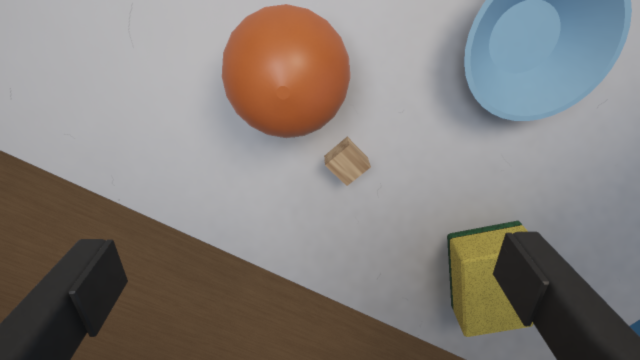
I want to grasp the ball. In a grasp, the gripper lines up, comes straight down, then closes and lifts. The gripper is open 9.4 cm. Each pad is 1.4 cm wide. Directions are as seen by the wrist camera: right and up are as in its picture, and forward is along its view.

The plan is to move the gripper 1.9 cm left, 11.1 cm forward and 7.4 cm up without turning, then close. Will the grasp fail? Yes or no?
No
